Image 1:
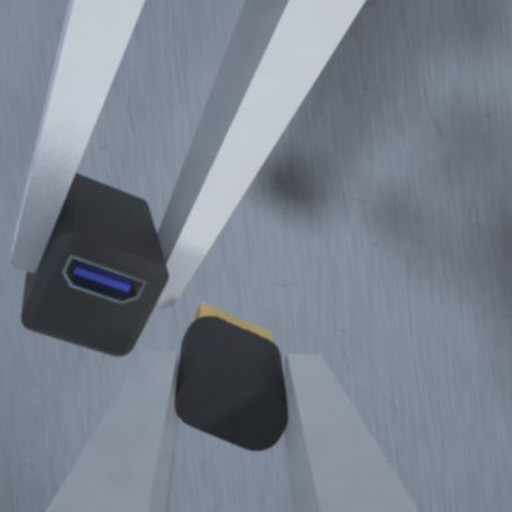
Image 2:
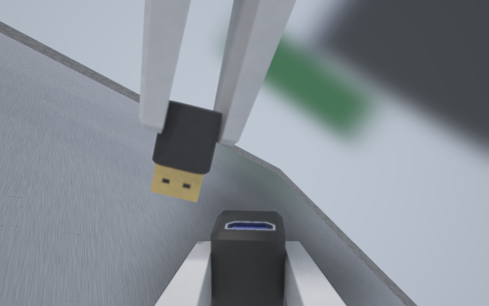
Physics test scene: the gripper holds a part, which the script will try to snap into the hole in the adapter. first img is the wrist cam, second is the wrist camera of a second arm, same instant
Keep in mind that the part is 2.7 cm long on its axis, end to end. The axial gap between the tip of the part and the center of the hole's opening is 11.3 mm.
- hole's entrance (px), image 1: (102, 281)
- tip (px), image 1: (231, 326)
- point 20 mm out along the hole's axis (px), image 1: (108, 339)
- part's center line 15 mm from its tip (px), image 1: (231, 368)
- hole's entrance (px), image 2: (250, 225)
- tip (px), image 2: (175, 195)
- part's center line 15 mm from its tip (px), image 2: (185, 146)
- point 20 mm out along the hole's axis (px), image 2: (250, 164)
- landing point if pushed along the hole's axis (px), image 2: (176, 230)
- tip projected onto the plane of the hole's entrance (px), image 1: (218, 295)
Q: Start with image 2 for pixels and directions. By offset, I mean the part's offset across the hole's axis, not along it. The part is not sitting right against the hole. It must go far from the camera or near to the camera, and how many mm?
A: Far from the camera, by 1.7 mm.
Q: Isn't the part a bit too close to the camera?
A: Yes
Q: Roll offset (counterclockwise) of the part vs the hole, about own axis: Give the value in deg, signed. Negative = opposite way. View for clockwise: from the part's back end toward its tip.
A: 2
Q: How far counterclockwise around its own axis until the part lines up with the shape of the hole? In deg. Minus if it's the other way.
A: -2
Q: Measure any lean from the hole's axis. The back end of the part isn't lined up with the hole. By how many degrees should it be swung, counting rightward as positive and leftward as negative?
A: -13°
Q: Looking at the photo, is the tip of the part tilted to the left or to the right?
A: To the left.
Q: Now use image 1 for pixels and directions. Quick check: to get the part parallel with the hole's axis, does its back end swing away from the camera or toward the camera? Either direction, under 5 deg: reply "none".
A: away
